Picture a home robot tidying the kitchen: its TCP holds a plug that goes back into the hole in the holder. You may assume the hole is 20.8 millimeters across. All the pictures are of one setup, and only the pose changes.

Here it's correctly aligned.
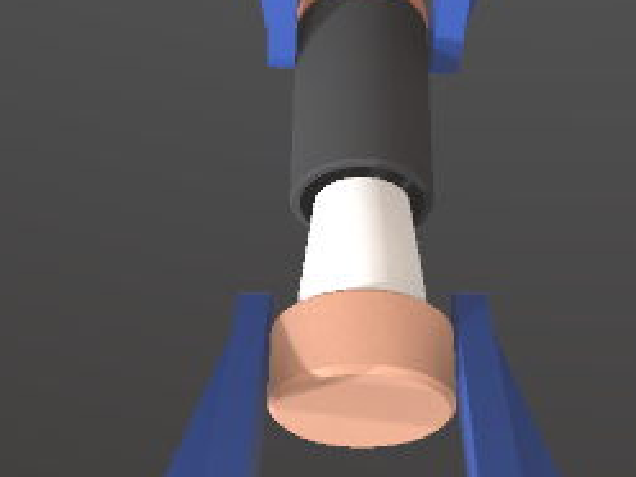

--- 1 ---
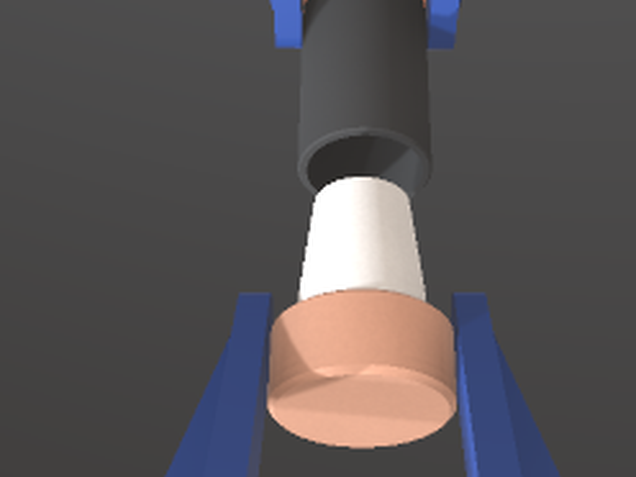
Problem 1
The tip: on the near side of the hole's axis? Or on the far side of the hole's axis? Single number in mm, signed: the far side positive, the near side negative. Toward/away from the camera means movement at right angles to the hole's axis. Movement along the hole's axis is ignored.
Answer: -8
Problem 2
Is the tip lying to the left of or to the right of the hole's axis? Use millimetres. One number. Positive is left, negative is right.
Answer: 1
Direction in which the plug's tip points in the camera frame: [0.01, -0.87, 0.49]
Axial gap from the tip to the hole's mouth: 13 mm

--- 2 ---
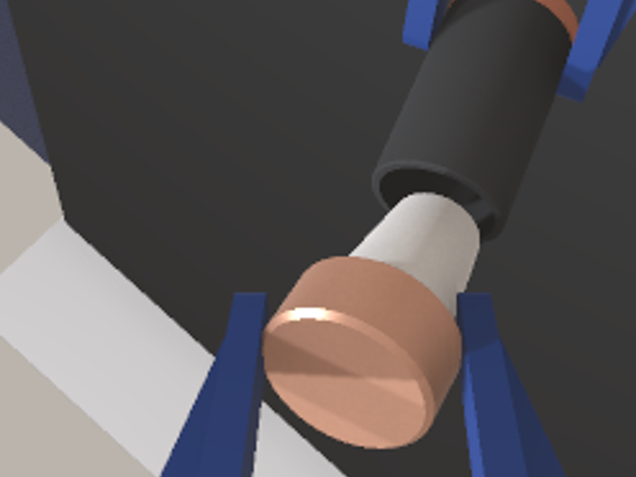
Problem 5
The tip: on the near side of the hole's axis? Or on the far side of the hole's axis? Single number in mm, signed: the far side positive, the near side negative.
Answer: 2
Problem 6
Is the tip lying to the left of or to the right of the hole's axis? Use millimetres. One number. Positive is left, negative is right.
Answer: -2
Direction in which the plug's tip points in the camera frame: [0.42, -0.65, 0.64]
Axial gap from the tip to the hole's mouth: 4 mm

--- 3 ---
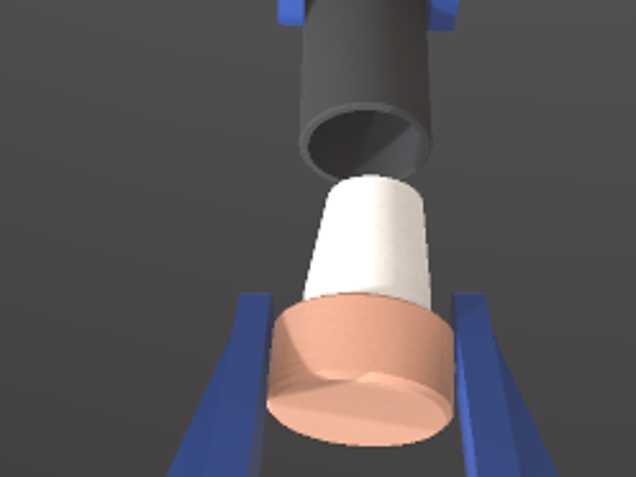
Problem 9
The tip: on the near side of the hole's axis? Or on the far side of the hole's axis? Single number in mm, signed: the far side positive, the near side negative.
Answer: -8
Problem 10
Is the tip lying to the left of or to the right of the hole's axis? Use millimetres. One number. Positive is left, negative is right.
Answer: -2
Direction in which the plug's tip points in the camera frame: [0.08, -0.89, 0.45]
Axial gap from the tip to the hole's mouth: 18 mm

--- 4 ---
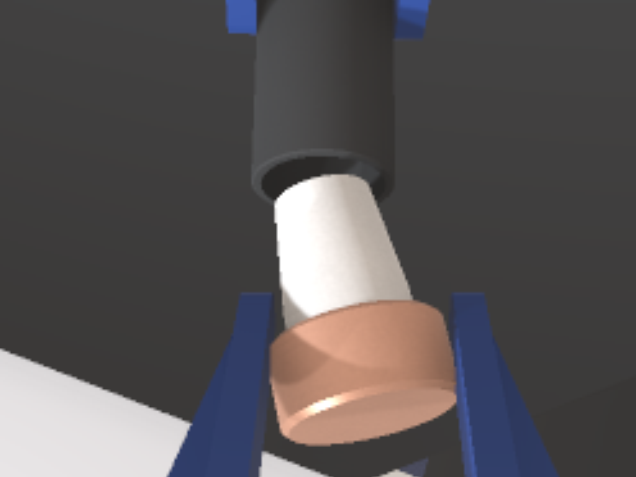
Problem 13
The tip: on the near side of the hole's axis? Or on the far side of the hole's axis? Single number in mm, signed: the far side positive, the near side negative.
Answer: -2
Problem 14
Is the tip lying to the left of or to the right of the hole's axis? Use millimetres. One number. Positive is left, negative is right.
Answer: 0
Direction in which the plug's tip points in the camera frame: [-0.21, -0.92, 0.33]
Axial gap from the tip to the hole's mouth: 3 mm

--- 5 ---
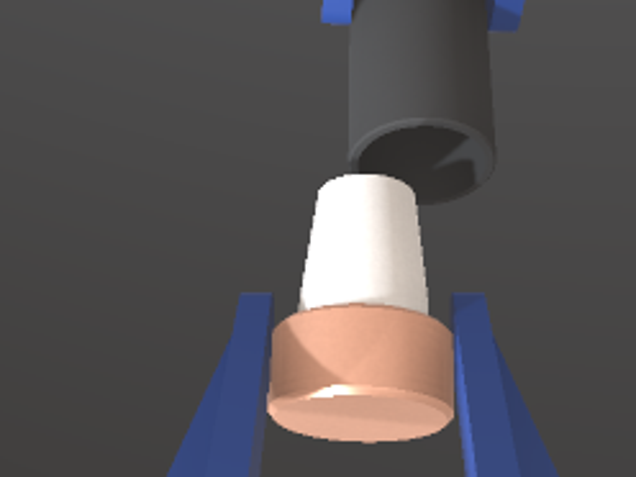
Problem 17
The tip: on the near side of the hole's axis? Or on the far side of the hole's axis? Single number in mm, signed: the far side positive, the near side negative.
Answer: 4
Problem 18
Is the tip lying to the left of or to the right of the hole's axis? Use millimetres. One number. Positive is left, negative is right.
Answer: 9
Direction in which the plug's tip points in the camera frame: [0.03, -0.93, 0.36]
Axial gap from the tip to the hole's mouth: 3 mm

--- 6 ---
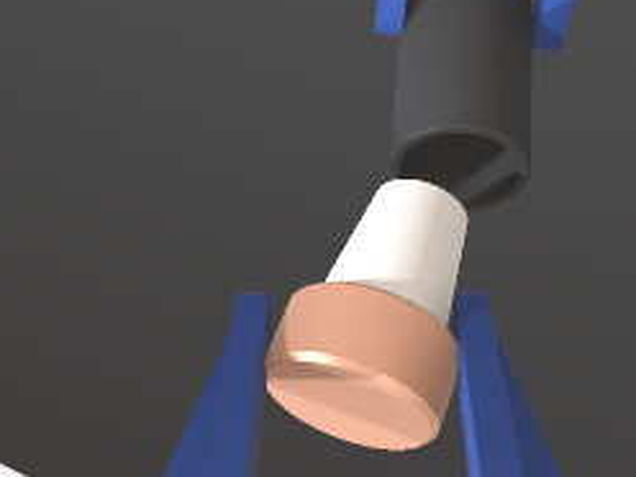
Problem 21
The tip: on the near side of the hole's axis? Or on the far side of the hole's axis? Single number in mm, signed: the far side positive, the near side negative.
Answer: -1
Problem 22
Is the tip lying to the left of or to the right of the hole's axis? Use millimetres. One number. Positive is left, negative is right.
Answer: 6
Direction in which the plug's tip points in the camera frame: [0.33, -0.83, 0.45]
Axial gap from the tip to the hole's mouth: 9 mm

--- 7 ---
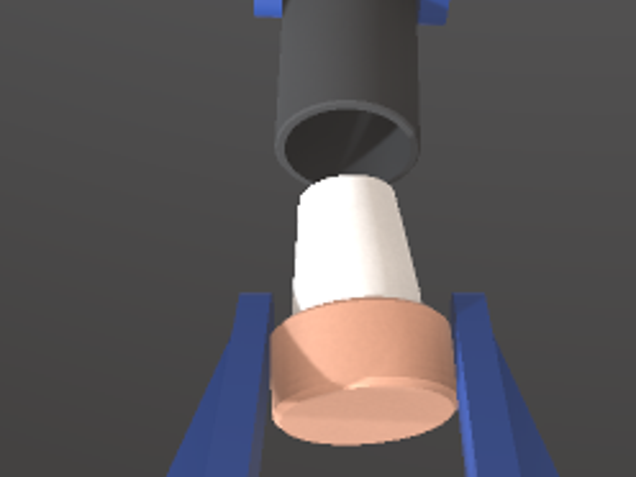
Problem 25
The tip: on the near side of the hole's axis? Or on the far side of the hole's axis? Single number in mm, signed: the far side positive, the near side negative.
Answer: 5
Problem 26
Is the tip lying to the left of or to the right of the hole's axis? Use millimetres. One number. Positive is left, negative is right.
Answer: 0
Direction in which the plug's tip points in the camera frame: [-0.08, -0.91, 0.41]
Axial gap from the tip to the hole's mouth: 7 mm
